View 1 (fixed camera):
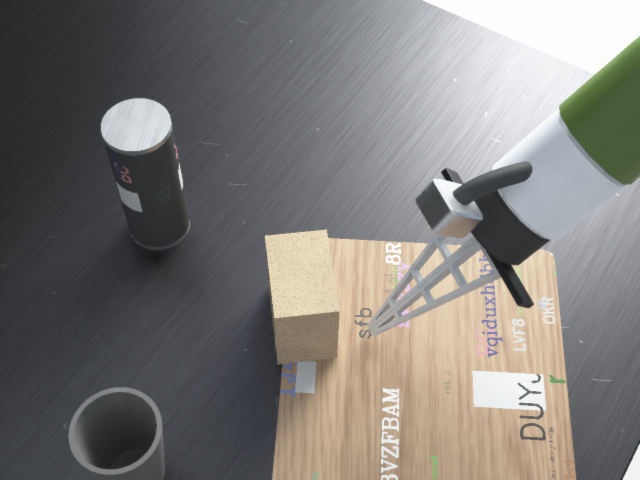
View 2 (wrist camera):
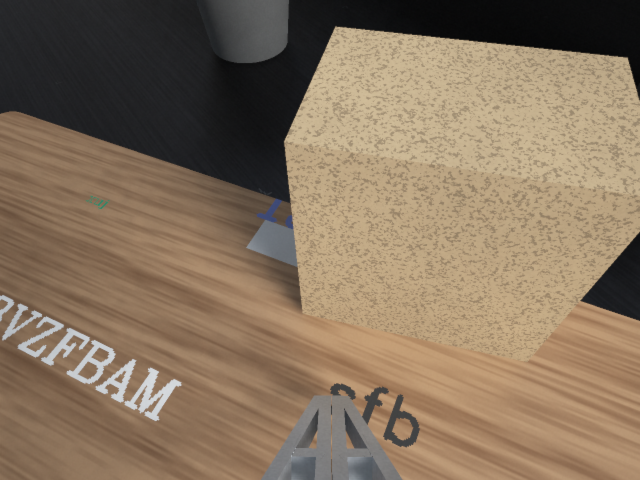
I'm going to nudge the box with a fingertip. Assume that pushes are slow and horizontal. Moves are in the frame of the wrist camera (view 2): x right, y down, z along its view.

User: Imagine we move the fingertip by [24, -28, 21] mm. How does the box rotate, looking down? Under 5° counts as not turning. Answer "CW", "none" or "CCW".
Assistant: none

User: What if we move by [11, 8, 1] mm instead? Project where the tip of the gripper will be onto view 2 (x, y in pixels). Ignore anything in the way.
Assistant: [368, 430]

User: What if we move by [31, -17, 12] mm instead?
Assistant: [431, 333]

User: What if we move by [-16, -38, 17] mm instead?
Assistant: [281, 268]

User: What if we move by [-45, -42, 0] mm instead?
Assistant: [173, 256]
